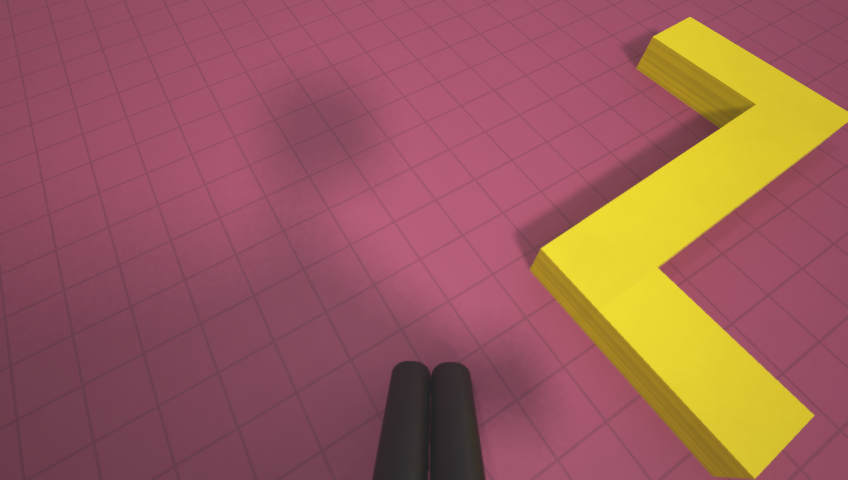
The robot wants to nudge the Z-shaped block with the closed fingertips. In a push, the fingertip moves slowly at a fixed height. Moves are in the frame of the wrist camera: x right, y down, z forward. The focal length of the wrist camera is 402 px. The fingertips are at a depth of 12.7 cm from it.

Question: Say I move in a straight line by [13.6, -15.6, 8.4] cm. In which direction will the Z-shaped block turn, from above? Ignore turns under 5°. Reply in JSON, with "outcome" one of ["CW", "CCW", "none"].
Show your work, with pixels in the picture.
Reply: The push goes from [430, 372] to [687, 22].
In the picture, it goes mostly up.
The center of mass is at [698, 190].
The push's line passes left of the center of mass.
Pushing up, left of the center of mass, turns it clockwise.
Answer: {"outcome": "CW"}
